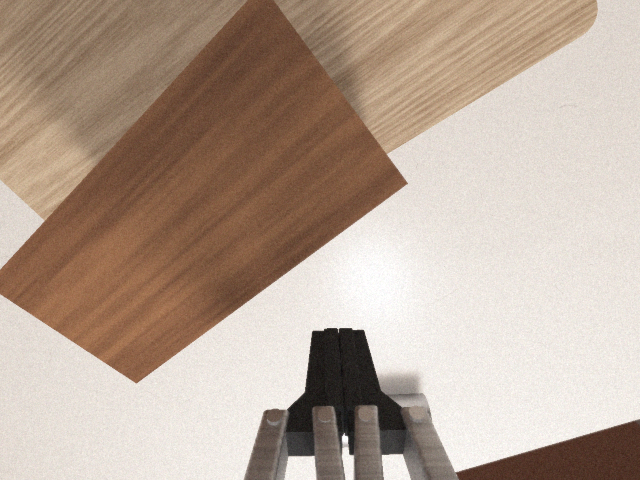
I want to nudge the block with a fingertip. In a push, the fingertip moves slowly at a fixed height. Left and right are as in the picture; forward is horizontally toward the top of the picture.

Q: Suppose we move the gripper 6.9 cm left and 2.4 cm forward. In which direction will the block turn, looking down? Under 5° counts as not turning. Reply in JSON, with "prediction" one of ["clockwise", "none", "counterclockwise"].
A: {"prediction": "clockwise"}
